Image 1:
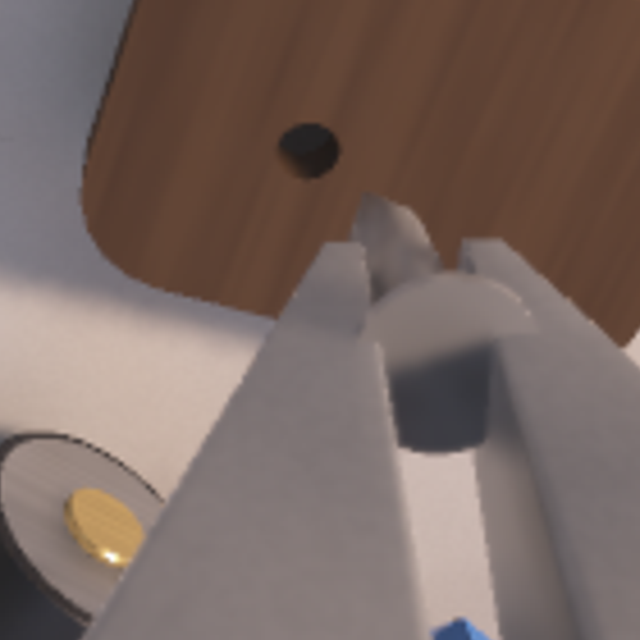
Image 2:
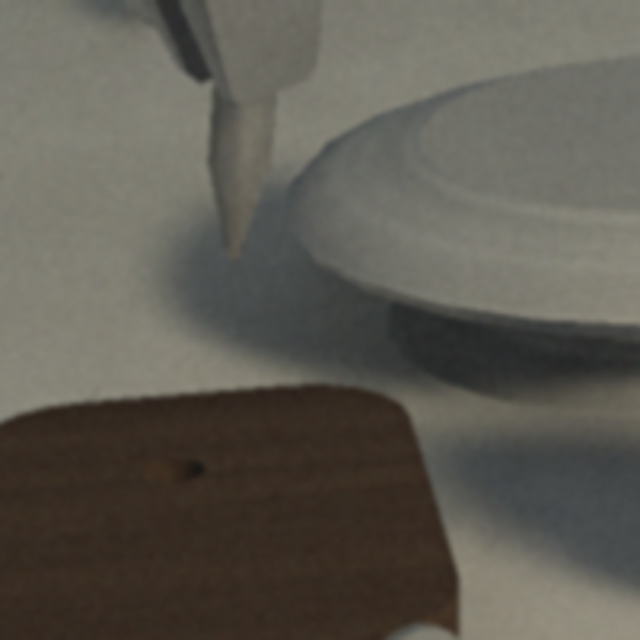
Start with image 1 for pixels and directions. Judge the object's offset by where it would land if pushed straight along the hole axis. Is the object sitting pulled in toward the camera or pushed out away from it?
Pulled in toward the camera, 5 mm.
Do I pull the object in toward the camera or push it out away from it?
Push it out away from the camera, 5 mm.
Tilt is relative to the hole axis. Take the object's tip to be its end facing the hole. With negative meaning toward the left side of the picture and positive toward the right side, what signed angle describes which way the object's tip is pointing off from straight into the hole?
-4°
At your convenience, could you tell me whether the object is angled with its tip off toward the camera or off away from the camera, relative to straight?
Away
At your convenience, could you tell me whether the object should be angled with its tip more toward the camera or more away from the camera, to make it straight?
Toward
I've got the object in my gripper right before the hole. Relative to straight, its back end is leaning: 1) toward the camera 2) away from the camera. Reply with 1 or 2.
1
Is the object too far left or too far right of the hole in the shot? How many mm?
Right, 4 mm
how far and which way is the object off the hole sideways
4 mm right
